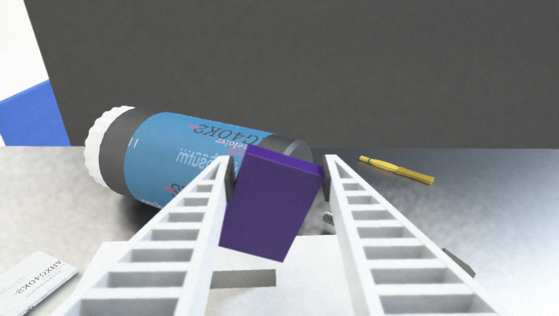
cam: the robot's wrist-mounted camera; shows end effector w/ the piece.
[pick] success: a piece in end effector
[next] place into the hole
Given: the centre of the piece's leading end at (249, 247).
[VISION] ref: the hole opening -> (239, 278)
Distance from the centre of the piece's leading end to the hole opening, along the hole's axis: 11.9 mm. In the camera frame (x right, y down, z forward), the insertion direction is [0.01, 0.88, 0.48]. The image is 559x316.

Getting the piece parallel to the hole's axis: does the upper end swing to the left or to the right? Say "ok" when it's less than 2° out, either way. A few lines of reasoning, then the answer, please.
Tip at (249, 247)
30 mm back along its center line: (277, 180)
If it were straight, that would be at (244, 175)
The difference has a component of 32.6 px to the right
At about 3.17 px/mm, that's 32.6 / 3.17 = 10.3 mm
Its upper end leans asin(10.3 / 30) = 20° that way, so its tip points to the left
So: left
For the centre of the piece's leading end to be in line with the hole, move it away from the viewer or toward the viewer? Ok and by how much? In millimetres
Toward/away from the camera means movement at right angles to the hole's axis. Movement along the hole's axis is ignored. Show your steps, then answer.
Tip at (249, 247), hole at (239, 278)
Gap along the axis ≈ 11.9 mm
Pushed straight in, it lands at (250, 272)
Its miss has a component of 5.3 px away from the viewer
Scale that way ≈ 2.09 px/mm
Offset = 5.3 / 2.09 = 2.5 mm
So: 2.5 mm toward
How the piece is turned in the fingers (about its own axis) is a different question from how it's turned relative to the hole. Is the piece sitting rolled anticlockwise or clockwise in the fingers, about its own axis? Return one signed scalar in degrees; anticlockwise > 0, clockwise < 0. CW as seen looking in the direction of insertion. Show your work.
Across its tip, its midline runs from (215, 238) to (282, 256)
Square in the fingers, that would run from (215, 238) to (282, 256)
So it's rolled about 0°
So: 0
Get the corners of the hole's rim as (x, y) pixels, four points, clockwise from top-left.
(204, 271), (275, 268), (276, 286), (200, 289)
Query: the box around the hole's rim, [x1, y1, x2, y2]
[200, 268, 276, 289]
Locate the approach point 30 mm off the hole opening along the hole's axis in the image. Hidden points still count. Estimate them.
(233, 212)
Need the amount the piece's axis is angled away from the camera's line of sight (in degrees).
48
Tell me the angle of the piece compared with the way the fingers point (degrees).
90
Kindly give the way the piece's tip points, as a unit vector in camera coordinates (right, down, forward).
[-0.34, 0.83, 0.45]
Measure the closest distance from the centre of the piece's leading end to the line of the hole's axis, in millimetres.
5.0
